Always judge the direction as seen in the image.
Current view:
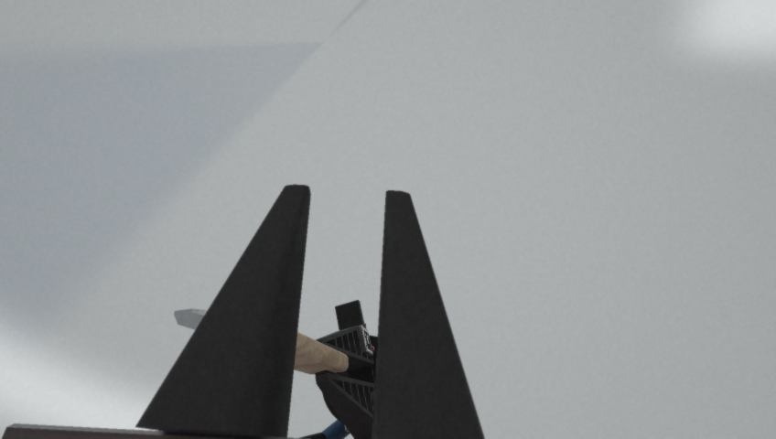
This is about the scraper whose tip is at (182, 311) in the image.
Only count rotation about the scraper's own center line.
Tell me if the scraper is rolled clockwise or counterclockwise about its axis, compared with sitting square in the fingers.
Clockwise

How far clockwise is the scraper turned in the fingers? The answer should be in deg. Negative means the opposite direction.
10
